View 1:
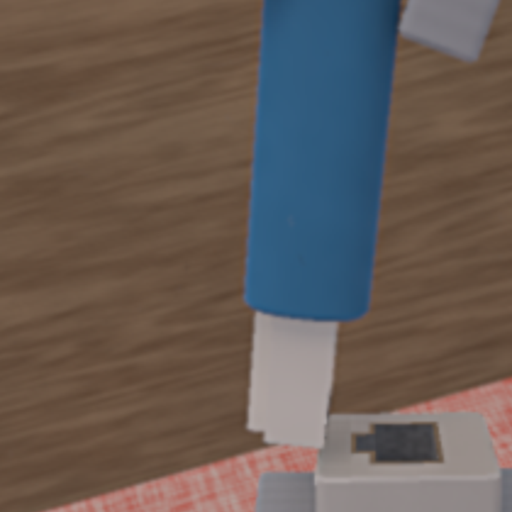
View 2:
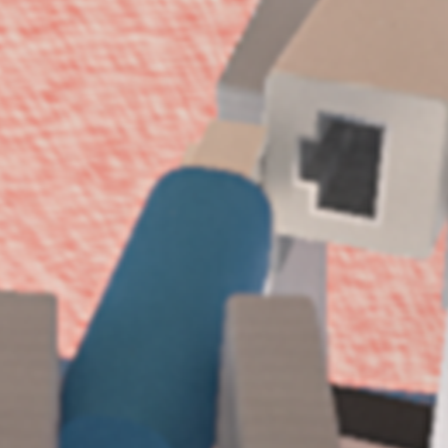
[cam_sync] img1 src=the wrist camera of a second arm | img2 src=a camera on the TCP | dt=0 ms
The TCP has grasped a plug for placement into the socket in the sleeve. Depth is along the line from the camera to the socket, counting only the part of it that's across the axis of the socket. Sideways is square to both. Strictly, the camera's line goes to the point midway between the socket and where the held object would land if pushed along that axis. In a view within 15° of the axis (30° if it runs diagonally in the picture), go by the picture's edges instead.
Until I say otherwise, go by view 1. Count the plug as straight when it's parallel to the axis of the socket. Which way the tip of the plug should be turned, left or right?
It should be turned to the right.
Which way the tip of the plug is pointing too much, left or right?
It points too much to the left.
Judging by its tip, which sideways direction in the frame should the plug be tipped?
Right
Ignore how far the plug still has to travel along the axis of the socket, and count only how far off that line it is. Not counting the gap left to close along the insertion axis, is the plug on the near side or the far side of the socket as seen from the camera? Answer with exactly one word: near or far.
near
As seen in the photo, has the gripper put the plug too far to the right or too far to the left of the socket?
It has put it too far to the left.
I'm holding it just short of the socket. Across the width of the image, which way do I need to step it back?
To the right.
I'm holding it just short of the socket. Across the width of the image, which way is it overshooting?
To the left.
